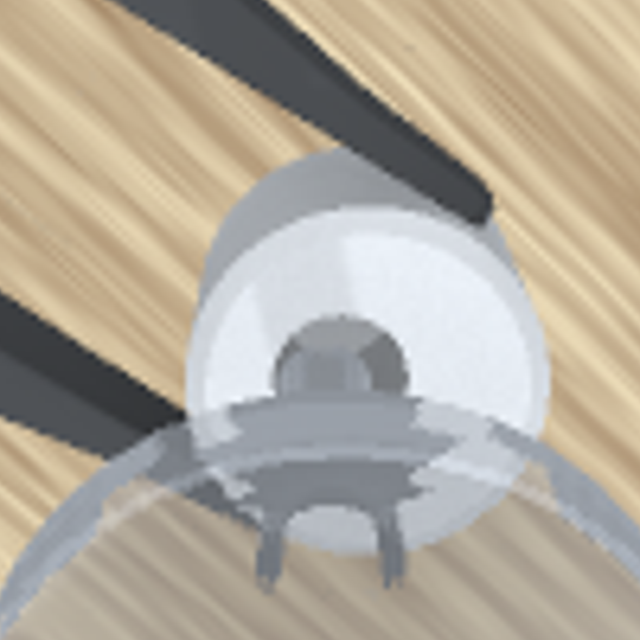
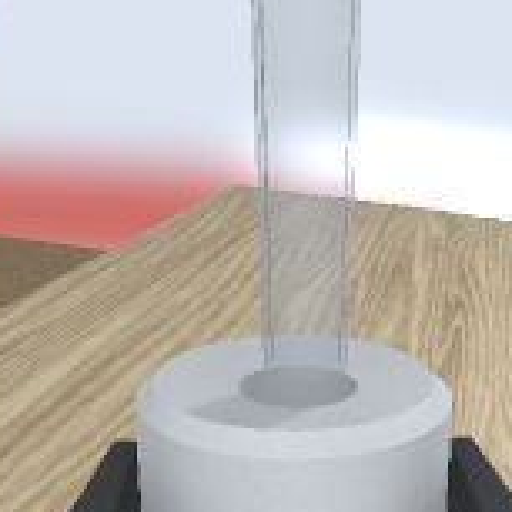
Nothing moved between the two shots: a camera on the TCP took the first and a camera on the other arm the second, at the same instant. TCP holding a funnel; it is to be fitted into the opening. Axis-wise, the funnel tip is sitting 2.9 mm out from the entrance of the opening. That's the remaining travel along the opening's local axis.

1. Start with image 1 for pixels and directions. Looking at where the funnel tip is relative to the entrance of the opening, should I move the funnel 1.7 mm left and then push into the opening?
No. That move goes the wrong way. Move the funnel 1.7 mm right. Then slide it straight in.
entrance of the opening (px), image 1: (340, 380)
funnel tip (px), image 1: (324, 389)
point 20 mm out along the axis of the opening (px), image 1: (344, 446)
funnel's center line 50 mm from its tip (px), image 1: (332, 591)
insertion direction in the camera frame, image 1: [-0.02, -0.30, 0.95]
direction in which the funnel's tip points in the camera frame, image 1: [-0.02, -0.30, 0.95]
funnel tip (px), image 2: (305, 366)
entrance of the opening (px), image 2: (297, 385)
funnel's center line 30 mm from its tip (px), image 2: (306, 100)
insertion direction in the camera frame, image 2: [0.00, 0.97, 0.23]
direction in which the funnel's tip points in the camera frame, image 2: [0.00, 0.97, 0.23]
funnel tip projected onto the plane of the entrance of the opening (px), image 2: (305, 389)
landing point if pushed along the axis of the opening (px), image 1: (324, 380)

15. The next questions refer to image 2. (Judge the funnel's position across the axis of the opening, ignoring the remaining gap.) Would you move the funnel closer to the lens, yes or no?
No

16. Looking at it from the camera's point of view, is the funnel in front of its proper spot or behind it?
front
